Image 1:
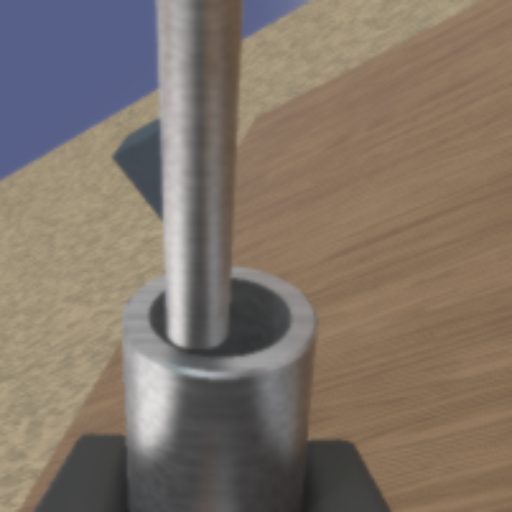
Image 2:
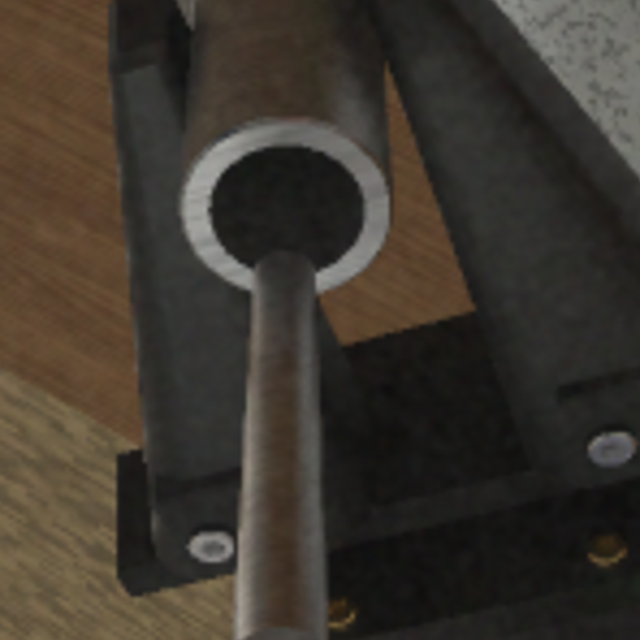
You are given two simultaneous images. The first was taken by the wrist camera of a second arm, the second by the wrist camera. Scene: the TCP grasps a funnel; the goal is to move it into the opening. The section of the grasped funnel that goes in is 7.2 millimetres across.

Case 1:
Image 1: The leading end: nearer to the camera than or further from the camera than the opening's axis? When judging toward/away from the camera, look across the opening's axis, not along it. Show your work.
Image 1: leading end at [197, 331], opening at [220, 315]
Image 2: leading end at [284, 275], opening at [287, 212]
Let g be the gap along the axis, d the offset away from image 1's camera, and s the offset to the right in image 1
s ≈ -2.1 mm
In image 1 it looks -1.6 mm out along the axis: 0.83 g + 0.56 d + 0.01 s = -1.6
In image 2 it looks 5.6 mm out along the axis: 0.56 g - 0.78 d - 0.28 s = 5.6
Solving: g = 1.6 mm, d = -5.2 mm
Final answer: Nearer
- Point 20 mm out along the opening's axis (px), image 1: [225, 125]
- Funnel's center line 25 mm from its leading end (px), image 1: [199, 73]
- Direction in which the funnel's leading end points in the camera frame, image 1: [-0.02, 0.80, 0.60]
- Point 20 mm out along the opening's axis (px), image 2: [287, 353]
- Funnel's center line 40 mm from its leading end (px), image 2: [281, 591]
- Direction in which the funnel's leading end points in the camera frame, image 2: [-0.02, -0.72, 0.70]
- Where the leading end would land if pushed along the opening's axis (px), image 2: [284, 264]
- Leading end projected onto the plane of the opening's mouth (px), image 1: [197, 346]
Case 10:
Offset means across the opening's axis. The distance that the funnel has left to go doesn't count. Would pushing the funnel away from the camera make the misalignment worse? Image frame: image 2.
Yes
